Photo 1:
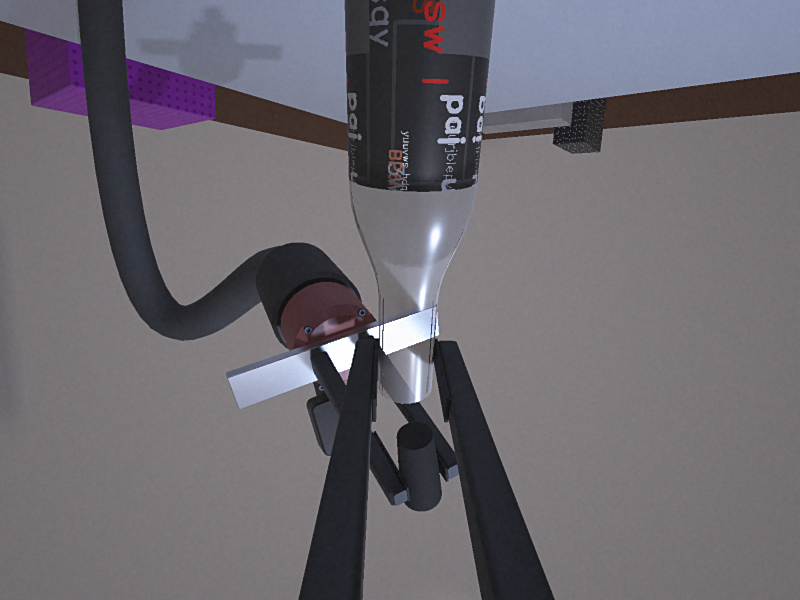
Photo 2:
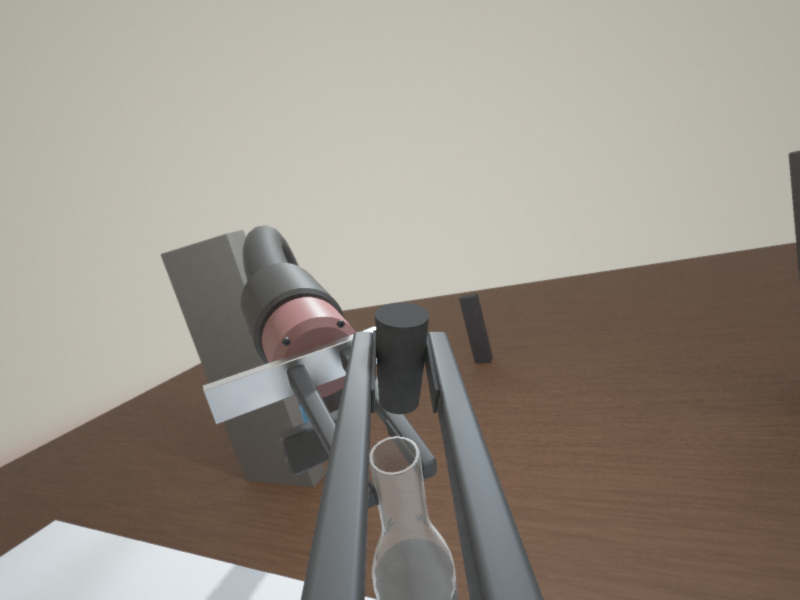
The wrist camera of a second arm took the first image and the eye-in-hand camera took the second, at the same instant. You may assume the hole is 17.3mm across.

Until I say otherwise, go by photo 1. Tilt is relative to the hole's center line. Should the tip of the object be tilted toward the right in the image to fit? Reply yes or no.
yes
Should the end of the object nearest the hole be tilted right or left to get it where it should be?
right
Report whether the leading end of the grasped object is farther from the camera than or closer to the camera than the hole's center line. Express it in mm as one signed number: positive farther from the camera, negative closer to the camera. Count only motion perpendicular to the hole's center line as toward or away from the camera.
+1.9
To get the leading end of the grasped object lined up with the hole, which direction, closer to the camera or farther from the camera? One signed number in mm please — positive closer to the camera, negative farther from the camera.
+1.9
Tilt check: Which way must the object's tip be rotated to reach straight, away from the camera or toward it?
The tip must be rotated 4° away from the camera.
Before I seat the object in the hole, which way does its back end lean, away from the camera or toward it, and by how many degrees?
Away from the camera, by 4 degrees.
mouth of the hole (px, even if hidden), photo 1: [404, 386]
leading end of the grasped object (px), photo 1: [414, 435]
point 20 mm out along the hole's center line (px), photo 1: [403, 428]
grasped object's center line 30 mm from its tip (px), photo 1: [420, 484]
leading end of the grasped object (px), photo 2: [399, 400]
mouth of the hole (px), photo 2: [394, 454]
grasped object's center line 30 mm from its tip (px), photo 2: [401, 328]
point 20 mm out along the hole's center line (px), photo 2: [387, 414]
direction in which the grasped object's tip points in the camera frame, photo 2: [-0.02, 0.91, 0.42]
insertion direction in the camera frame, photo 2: [0.12, 0.90, 0.42]
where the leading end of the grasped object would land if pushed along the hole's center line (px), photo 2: [406, 451]
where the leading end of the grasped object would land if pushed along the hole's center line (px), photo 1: [417, 384]
